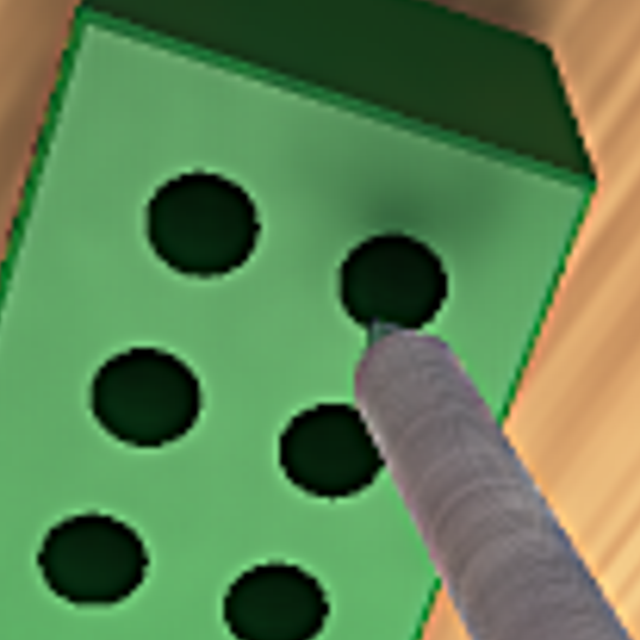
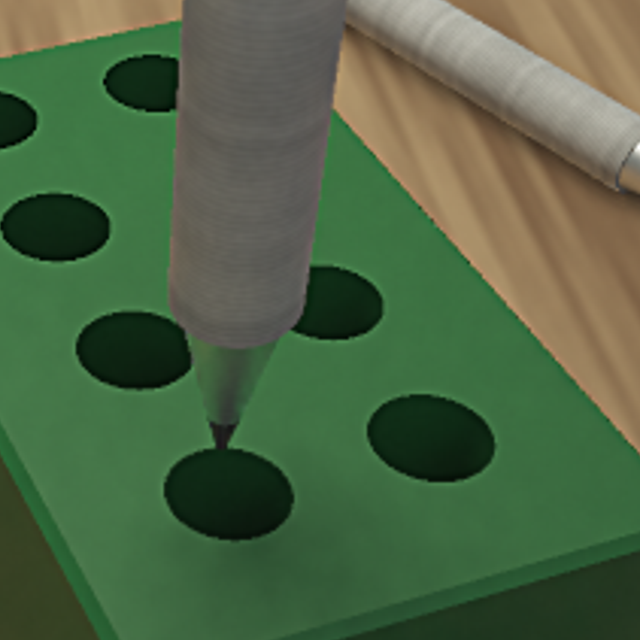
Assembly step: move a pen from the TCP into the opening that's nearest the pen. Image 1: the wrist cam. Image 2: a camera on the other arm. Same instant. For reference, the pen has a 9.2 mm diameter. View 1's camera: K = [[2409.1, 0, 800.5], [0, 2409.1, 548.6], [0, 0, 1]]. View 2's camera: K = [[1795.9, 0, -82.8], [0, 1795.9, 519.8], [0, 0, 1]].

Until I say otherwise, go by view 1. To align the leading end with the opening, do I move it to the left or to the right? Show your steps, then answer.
Leading end at [374, 321], opening at [392, 285]
Gap along the axis ≈ 1.9 mm
Pushed straight in, it lands at [373, 313]
Its miss has a component of 21.8 px to the left
Scale that way ≈ 11.32 px/mm
Offset = 21.8 / 11.32 = 1.9 mm
Answer: Right
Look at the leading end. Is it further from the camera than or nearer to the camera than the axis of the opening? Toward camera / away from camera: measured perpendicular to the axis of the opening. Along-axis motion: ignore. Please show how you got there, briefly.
View 1: leading end at [374, 321], opening at [392, 285]
View 2: leading end at [221, 445], opening at [228, 493]
Let g be the gap along the axis, d the offset away from view 1's camera, and s the offset to the right in view 1
s ≈ -1.9 mm
In view 1 it looks 3.1 mm out along the axis: 0.36 g + 0.93 d + 0.01 s = 3.1
In view 2 it looks 3.5 mm out along the axis: 0.7 g + 0.4 d - 0.59 s = 3.5
Solving: g = 1.9 mm, d = 2.6 mm
Answer: Further
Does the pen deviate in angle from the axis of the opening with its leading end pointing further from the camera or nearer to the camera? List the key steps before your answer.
Leading end at [374, 321]
50 mm back along its center line: [493, 537]
If it were straight, that would be at [400, 587]
The difference has a component of 36.1 px nearer to the camera
At about 12.45 px/mm, that's 36.1 / 12.45 = 2.9 mm
Its back end leans asin(2.9 / 50) = 3° that way, so its leading end points further from the camera
Answer: Further
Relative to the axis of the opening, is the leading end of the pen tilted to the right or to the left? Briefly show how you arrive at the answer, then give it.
Leading end at [374, 321]
50 mm back along its center line: [493, 537]
If it were straight, that would be at [400, 587]
The difference has a component of 97.8 px to the right
At about 14.23 px/mm, that's 97.8 / 14.23 = 6.9 mm
Its back end leans asin(6.9 / 50) = 8° that way, so its leading end points to the left
Answer: Left
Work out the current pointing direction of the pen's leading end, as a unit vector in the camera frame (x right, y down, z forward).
[-0.32, -0.39, 0.86]
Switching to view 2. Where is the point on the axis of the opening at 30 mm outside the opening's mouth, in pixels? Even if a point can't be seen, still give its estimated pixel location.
[280, 163]
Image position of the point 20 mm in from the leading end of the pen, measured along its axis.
[239, 262]
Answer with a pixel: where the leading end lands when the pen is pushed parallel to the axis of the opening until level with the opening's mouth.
[218, 462]
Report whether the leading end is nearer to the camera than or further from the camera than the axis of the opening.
Further
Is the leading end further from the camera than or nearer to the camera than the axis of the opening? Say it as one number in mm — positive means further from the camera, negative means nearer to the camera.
3.1
